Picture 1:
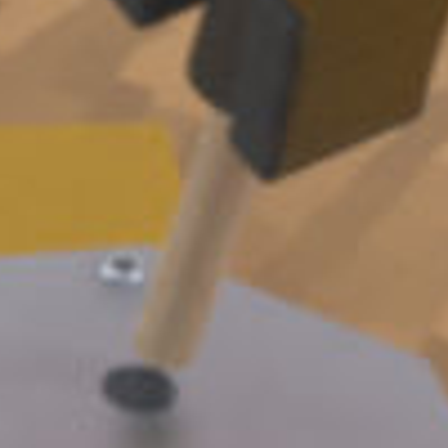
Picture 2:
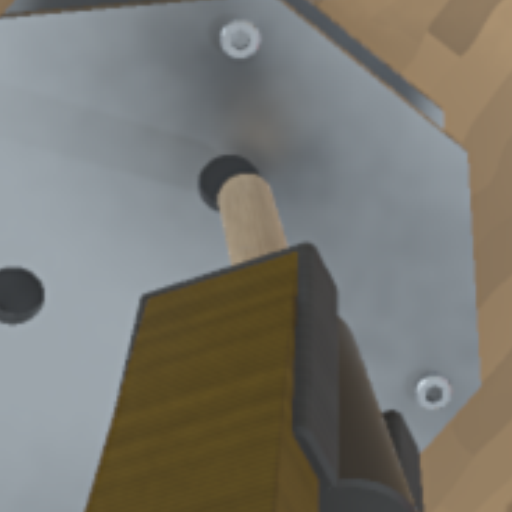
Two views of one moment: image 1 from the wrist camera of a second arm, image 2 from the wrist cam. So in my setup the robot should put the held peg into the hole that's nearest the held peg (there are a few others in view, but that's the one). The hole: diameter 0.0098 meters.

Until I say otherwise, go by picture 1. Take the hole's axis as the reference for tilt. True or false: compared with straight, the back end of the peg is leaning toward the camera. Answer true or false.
true
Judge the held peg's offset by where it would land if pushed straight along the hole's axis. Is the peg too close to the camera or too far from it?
Too far
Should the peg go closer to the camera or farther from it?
Closer
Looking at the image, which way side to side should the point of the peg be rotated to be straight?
Right
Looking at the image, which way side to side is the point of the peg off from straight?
Left
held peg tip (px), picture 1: [164, 346]
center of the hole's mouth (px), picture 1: [139, 388]
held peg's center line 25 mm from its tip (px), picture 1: [218, 193]
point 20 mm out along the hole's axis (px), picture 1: [159, 262]
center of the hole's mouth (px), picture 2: [229, 184]
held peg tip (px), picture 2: [245, 198]
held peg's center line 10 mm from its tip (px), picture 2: [253, 230]
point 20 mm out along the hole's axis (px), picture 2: [228, 237]
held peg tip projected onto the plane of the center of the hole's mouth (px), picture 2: [244, 182]
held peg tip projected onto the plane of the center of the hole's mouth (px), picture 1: [158, 386]
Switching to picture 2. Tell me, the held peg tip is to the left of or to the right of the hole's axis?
right
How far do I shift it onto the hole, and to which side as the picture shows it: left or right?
2.4 mm to the left
